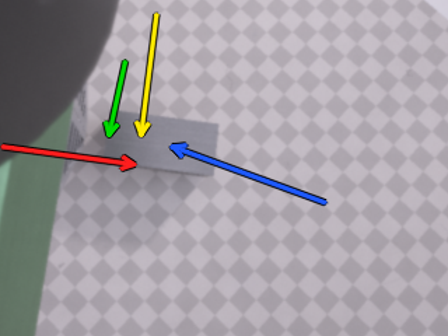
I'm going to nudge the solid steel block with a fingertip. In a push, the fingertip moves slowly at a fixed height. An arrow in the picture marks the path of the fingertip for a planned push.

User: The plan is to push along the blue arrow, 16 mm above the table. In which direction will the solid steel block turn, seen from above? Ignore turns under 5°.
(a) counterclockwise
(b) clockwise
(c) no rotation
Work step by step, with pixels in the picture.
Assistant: The push goes from (324, 202) to (172, 146).
In the picture, it goes mostly left.
The center of mass is at (159, 144).
The push's line passes through the center of mass.
Pushing left, through the center of mass, slides it with almost no turn.
Answer: c
